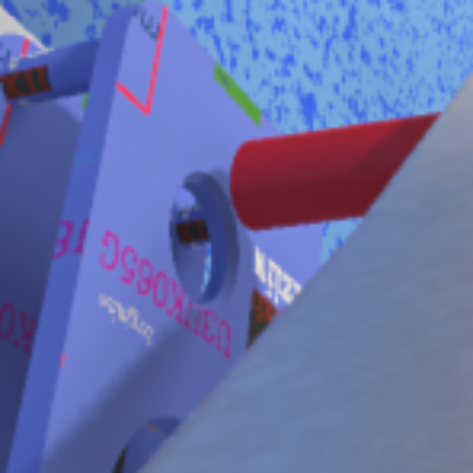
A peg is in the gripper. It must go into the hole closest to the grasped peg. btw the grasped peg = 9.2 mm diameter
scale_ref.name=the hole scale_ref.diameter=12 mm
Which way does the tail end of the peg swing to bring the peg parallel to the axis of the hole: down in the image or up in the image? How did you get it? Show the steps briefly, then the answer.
Leading end at (254, 185)
10 mm back along its center line: (344, 172)
If it were straight, that would be at (347, 165)
The difference has a component of 6.8 px down in the image
At about 10.03 px/mm, that's 6.8 / 10.03 = 0.7 mm
Its tail end leans asin(0.7 / 10) = 4° that way, so its leading end points up in the image
Final answer: Up
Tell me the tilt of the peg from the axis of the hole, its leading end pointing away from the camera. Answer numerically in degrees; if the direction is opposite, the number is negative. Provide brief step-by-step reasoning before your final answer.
If it were straight, the peg would be seen about 65° from end-on
It's seen about 59° from end-on
Its tail end leans 65 - 59 = 6° closer to the camera, so its leading end points farther from the camera
Final answer: +6
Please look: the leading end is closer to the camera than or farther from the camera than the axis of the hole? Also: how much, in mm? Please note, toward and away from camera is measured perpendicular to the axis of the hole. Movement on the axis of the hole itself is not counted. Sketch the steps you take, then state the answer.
Leading end at (254, 185), hole at (206, 240)
Gap along the axis ≈ 4.1 mm
Pushed straight in, it lands at (216, 193)
Its miss has a component of 17.2 px farther from the camera
Scale that way ≈ 4.78 px/mm
Offset = 17.2 / 4.78 = 3.6 mm
Final answer: Farther, 3.6 mm
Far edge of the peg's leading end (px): (277, 181)
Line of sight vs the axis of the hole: 63 degrees
